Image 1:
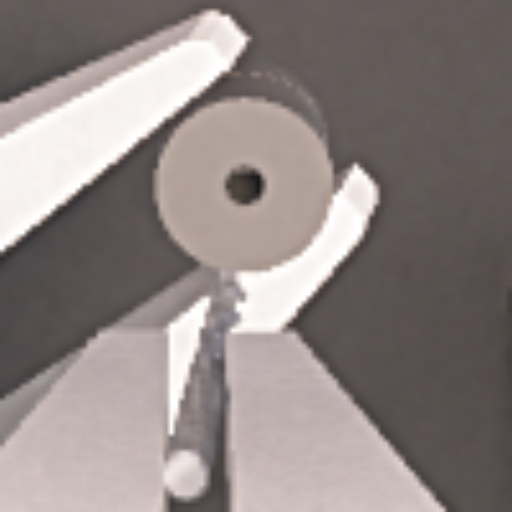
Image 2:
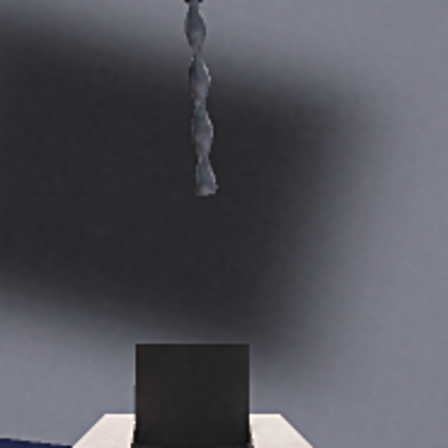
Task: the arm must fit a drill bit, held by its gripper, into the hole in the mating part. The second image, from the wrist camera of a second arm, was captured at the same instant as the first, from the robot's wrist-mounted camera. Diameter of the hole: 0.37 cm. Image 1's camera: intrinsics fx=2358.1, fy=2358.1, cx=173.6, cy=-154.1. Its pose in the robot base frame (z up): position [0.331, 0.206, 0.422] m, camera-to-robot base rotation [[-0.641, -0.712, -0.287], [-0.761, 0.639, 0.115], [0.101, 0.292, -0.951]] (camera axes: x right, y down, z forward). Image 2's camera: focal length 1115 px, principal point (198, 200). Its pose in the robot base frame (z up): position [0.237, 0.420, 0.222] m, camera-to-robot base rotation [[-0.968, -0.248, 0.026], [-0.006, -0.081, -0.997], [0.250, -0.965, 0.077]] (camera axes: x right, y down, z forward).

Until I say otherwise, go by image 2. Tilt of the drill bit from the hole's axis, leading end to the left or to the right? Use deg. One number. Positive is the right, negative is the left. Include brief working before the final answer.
Leading end at (206, 195)
20 mm back along its center line: (198, 66)
If it were straight, that would be at (205, 67)
The difference has a component of 7.2 px to the left
At about 6.47 px/mm, that's 7.2 / 6.47 = 1.1 mm
Its rear end leans asin(1.1 / 20) = 3° that way, so its leading end points to the right
So: 3

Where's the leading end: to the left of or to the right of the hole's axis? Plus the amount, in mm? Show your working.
Leading end at (206, 195), hole at (192, 344)
Gap along the axis ≈ 22.5 mm
Pushed straight in, it lands at (206, 344)
Its miss has a component of 14.8 px to the right
Scale that way ≈ 6.6 px/mm
Offset = 14.8 / 6.6 = 2.2 mm
So: 2.2 mm right

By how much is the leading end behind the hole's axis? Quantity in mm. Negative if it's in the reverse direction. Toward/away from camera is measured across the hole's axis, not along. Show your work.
Image 2: leading end at (206, 195), hole at (192, 344)
Image 1: leading end at (232, 285), hole at (244, 186)
Let g be the gap along the axis, d the offset away from image 2's camera, and s the offset to the right in image 2
s ≈ 2.2 mm
In image 2 it looks 22.5 mm out along the axis: 1.0 g = 22.5
In image 1 it looks -1.0 mm across the axis (right is positive): 0.75 d + 0.66 s = -1.0
Solving: g = 22.5 mm, d = -3.3 mm
So: -3.3
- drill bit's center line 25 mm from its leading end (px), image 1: (214, 358)
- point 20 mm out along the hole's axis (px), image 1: (244, 235)
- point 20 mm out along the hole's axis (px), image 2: (191, 214)
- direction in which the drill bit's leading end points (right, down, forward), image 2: [0.06, 0.99, -0.11]
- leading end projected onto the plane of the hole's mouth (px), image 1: (234, 225)
